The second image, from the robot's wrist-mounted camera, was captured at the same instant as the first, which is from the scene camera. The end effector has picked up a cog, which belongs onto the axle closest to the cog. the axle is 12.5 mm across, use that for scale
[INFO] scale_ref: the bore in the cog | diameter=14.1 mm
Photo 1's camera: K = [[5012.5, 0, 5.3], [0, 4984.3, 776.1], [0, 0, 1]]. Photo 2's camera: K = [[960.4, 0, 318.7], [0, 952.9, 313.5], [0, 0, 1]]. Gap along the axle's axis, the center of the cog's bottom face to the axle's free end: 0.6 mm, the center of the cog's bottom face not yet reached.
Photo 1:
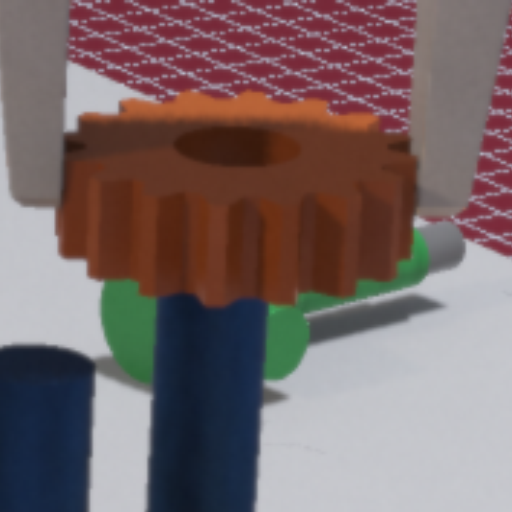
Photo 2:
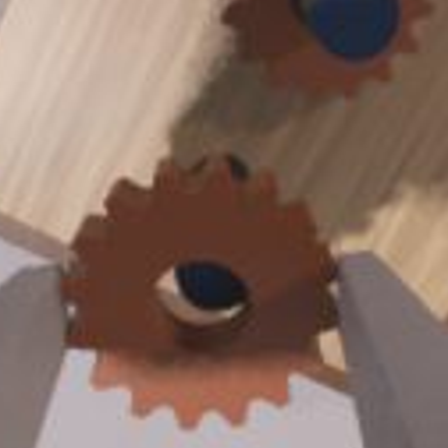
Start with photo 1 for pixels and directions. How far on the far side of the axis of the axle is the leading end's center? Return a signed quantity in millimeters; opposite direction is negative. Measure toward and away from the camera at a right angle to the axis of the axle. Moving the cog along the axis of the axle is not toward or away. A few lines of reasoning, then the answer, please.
Photo 1: leading end at [232, 244], axle at [215, 251]
Photo 2: leading end at [203, 280], axle at [216, 275]
Let g be the gap along the axis, d the offset away from photo 1's camera, and s the offset to the right in photo 1
s ≈ 1.9 mm
In photo 1 it looks 0.8 mm out along the axis: 0.95 g + 0.32 d = 0.8
In photo 2 it looks 1.0 mm out along the axis: 0.34 g + 0.94 d + 0.02 s = 1.0
Solving: g = 0.6 mm, d = 0.8 mm
Answer: 0.8

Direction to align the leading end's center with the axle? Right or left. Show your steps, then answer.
Leading end at [232, 244], axle at [215, 251]
Gap along the axis ≈ 0.6 mm
Pushed straight on, it lands at [232, 249]
Its miss has a component of 16.9 px right
Scale that way ≈ 9.06 px/mm
Offset = 16.9 / 9.06 = 1.9 mm
Answer: left
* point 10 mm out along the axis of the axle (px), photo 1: [220, 164]
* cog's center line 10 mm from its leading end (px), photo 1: [236, 159]
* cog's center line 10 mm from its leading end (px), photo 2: [202, 304]
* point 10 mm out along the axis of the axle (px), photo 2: [214, 299]
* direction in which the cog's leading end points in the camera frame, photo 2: [-0.09, -0.37, 0.93]
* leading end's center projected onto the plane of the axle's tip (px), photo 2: [203, 279]
